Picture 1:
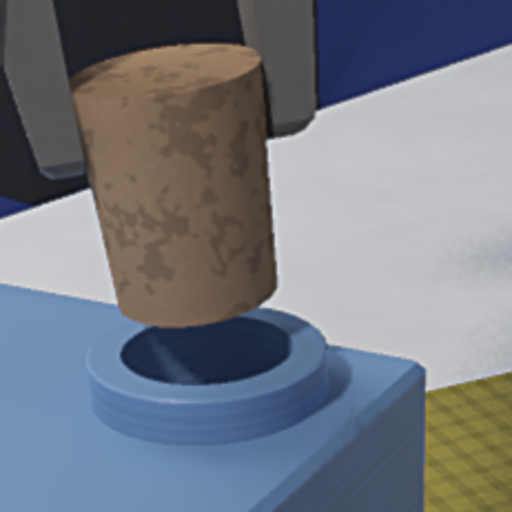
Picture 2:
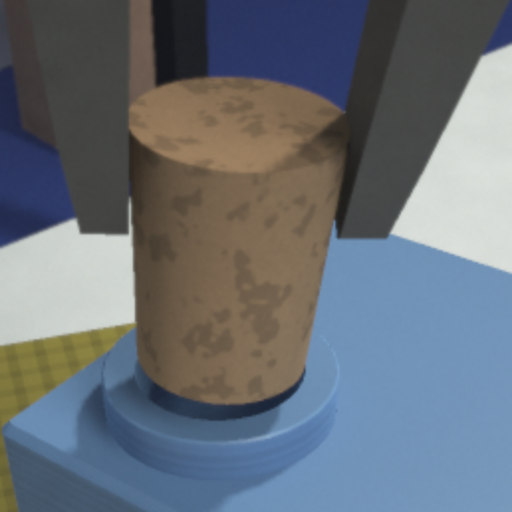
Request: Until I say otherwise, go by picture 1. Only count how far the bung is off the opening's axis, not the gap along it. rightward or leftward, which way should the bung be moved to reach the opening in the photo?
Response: rightward

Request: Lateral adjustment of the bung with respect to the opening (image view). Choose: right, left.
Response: Right

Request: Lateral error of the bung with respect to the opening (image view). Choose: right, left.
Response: Left

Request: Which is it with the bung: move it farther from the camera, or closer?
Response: Move it closer to the camera, 6.2 mm.

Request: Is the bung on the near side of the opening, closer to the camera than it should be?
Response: No

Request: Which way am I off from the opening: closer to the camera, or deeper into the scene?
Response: Deeper into the scene.

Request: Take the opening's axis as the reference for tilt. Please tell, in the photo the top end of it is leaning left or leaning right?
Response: left

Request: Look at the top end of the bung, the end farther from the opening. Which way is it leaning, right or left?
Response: Left
